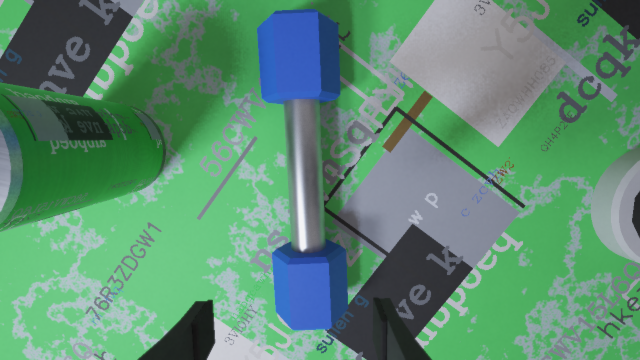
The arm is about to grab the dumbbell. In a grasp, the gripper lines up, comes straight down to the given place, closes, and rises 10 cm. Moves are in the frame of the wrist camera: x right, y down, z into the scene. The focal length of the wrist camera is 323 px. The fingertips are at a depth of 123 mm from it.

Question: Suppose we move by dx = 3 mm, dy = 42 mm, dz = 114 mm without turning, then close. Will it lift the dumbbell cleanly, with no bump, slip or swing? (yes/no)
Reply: no
